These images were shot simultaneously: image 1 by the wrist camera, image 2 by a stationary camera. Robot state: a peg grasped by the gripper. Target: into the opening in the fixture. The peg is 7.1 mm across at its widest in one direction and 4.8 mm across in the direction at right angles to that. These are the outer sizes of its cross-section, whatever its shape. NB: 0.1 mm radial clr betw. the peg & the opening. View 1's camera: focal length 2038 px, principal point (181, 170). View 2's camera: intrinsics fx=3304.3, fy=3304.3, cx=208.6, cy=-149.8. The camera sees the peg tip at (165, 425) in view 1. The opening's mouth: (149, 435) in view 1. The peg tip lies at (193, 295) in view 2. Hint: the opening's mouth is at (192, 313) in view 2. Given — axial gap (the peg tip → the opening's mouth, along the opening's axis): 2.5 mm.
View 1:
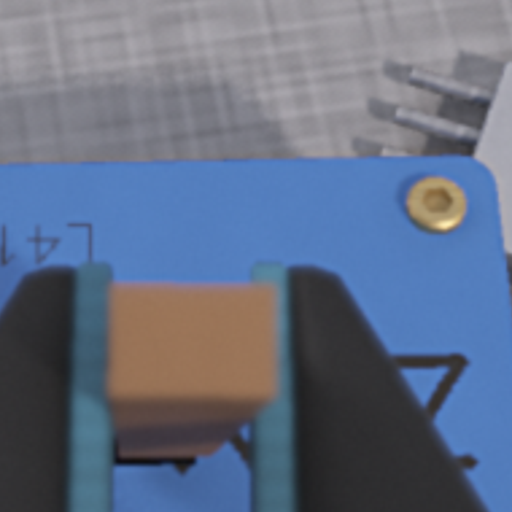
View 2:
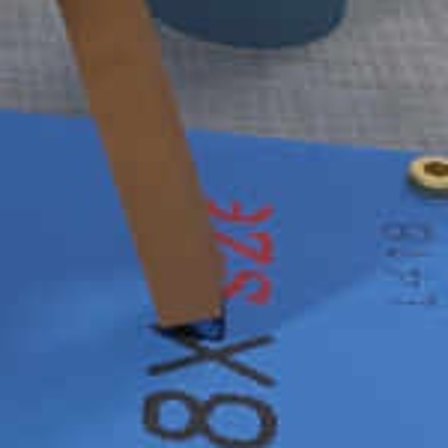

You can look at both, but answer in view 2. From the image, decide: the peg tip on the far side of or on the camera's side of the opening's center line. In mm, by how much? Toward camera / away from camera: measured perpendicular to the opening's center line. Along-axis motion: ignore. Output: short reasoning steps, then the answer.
View 2: tip at (193, 295), opening at (192, 313)
View 1: tip at (165, 425), opening at (149, 435)
Let g be the gap along the axis, d the offset away from view 2's camera, and s the offset to the right in view 2
s ≈ -0.1 mm
In view 2 it looks 1.4 mm out along the axis: 0.84 g + 0.55 d = 1.4
In view 1 it looks 1.3 mm across the axis (right is positive): -1.0 d + 0.06 s = 1.3
Solving: g = 2.5 mm, d = -1.3 mm
Answer: Camera's side, 1.3 mm
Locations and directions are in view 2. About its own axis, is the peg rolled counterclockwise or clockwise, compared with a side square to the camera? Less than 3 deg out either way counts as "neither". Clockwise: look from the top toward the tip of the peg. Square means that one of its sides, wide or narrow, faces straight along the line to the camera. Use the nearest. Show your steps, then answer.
Across its tip, its midline runs from (163, 301) to (223, 289)
Square to the camera, that would run from (163, 304) to (223, 285)
So it's rolled about 12° clockwise
Answer: Clockwise
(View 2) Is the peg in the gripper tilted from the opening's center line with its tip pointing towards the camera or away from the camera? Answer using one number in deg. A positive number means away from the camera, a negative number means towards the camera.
2
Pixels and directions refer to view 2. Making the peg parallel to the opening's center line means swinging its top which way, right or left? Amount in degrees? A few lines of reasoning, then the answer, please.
Tip at (193, 295)
20 mm back along its center line: (125, 76)
If it were straight, that would be at (221, 69)
The difference has a component of 94.8 px left
At about 13.45 px/mm, that's 94.8 / 13.45 = 7.0 mm
Its top leans asin(7.0 / 20) = 20° that way, so its tip points right
Answer: Right, 20 deg
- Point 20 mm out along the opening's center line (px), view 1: (145, 322)
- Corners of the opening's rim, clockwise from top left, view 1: (102, 407), (194, 405), (196, 464), (102, 466)
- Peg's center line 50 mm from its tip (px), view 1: (180, 377)
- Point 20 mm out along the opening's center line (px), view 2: (220, 89)
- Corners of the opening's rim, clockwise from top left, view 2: (162, 284), (226, 290), (224, 342), (159, 336)
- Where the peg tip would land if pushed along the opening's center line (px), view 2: (190, 322)
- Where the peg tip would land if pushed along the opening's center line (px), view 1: (165, 437)
